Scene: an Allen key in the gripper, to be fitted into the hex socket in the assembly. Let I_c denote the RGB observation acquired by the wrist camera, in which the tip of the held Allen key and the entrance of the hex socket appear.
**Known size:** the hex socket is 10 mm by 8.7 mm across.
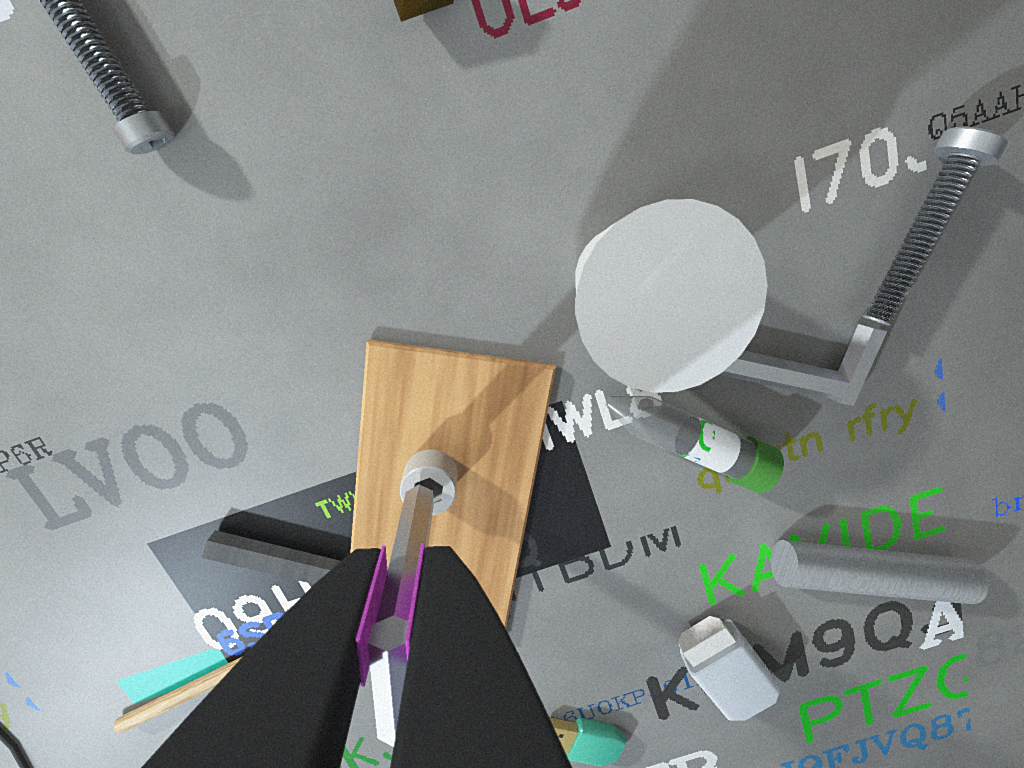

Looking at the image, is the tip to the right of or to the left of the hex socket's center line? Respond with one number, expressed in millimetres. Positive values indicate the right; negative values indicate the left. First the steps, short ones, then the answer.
Tip at [420, 497], hex socket at [428, 492]
Gap along the axis ≈ 3.5 mm
Pushed straight in, it lands at [421, 491]
Its miss has a component of 6.9 px to the left
Scale that way ≈ 3.33 px/mm
Offset = 6.9 / 3.33 = 2.1 mm
Answer: -2.1
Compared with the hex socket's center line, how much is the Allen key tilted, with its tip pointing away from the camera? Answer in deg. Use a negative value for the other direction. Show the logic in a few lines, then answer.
If it were straight, the Allen key would be seen about 31° from end-on
It's seen about 31° from end-on
Its rear end leans 31 - 31 = 0°
Answer: 0
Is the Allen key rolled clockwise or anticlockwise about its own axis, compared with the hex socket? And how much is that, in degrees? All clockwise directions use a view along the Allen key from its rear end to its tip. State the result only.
anticlockwise, 9°
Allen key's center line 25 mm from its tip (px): [410, 549]
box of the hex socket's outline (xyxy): [413, 478, 443, 505]
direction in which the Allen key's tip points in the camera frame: [-0.06, -0.33, 0.94]
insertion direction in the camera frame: [-0.06, -0.32, 0.94]
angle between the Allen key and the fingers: 1°
